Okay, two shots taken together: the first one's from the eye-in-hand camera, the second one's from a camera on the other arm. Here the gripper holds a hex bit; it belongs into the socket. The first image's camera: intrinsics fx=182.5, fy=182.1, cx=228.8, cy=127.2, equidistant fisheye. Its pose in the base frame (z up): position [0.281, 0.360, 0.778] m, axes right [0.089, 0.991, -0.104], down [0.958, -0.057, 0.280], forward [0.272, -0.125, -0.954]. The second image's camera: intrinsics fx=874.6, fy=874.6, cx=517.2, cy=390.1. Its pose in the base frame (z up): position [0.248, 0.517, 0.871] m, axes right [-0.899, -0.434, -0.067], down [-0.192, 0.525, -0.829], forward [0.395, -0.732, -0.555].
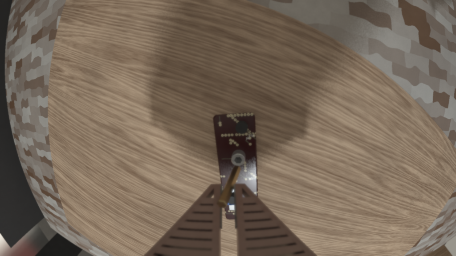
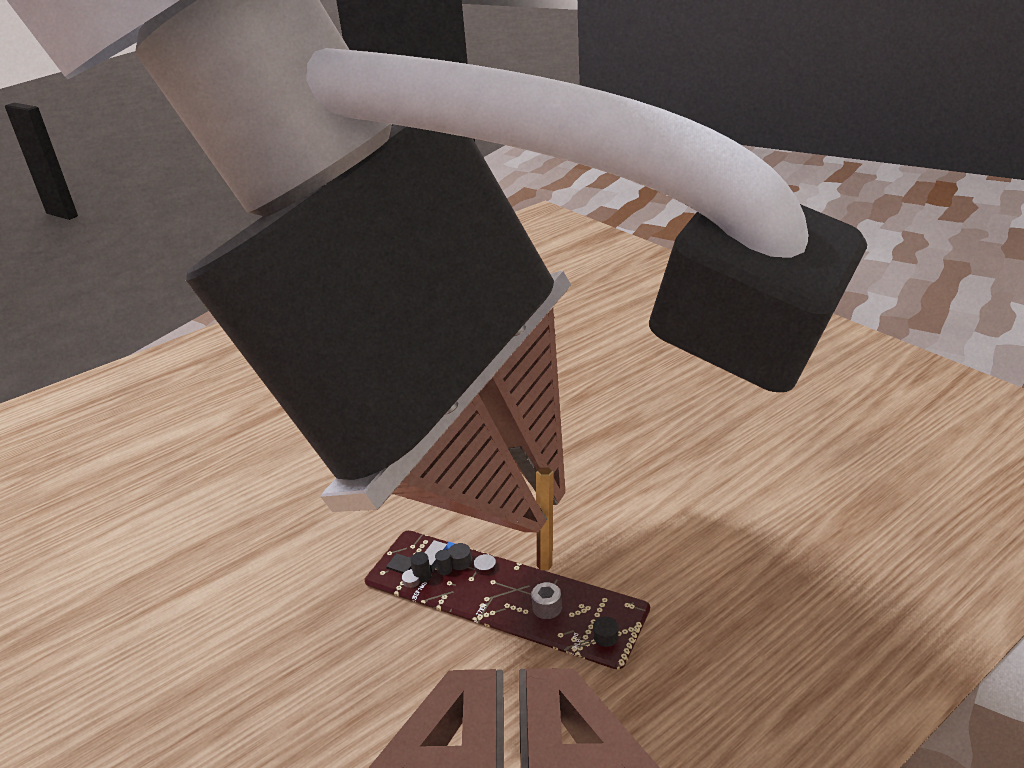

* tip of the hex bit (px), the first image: [237, 168]
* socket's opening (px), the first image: [238, 160]
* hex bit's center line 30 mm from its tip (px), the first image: [223, 199]
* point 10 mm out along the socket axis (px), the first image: [237, 167]
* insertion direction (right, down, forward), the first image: [0.10, -0.28, 0.95]
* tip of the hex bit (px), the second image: [544, 566]
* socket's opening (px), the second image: [546, 592]
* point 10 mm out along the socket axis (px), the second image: [544, 568]
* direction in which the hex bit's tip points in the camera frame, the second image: [0.01, 0.89, 0.45]
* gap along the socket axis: 11.0 mm
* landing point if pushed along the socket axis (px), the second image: [546, 592]
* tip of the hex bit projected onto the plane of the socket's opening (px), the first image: [238, 160]
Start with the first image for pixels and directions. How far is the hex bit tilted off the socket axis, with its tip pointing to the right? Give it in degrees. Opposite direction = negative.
7.5
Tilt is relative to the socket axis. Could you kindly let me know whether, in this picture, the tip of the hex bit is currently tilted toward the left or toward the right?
The tip is tilted toward the right.
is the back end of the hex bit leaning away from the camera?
yes
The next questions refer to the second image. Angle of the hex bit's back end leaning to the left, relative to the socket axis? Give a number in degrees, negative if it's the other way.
-3.4
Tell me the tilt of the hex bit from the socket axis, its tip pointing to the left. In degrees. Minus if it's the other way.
3.4
